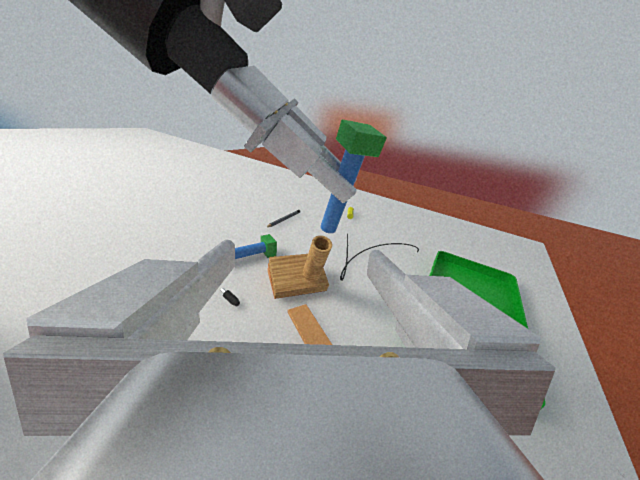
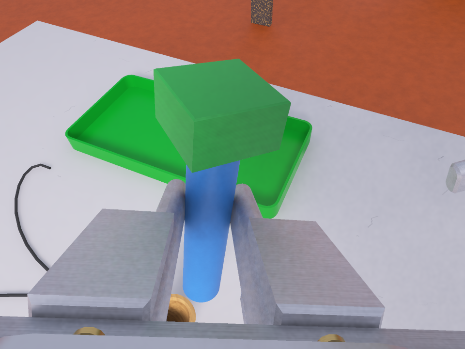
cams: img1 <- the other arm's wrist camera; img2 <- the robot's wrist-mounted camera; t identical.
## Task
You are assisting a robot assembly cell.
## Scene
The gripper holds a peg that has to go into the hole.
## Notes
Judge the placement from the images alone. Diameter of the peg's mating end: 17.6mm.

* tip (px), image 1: (328, 228)
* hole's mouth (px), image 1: (322, 243)
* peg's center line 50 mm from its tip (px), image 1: (342, 187)
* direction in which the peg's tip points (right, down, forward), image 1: [-0.25, 0.74, 0.62]
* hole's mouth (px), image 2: (172, 315)
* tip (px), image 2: (201, 285)
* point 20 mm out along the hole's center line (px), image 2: (179, 297)
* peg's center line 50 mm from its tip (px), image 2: (207, 214)
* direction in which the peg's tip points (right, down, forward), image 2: [-0.11, 0.74, 0.66]
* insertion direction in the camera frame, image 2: [-0.28, 0.71, 0.65]
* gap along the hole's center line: 34.9 mm
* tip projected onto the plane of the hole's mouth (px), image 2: (187, 317)
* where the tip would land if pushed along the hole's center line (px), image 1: (321, 248)
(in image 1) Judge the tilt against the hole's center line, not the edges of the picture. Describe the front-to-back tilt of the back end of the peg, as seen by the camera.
Leaning away from the camera
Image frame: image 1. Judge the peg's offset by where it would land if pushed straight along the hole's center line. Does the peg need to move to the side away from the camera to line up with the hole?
Yes
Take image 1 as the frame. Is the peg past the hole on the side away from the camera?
No
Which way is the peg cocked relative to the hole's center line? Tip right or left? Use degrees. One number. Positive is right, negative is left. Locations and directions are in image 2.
+10
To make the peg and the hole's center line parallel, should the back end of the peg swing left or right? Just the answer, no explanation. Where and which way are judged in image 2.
right
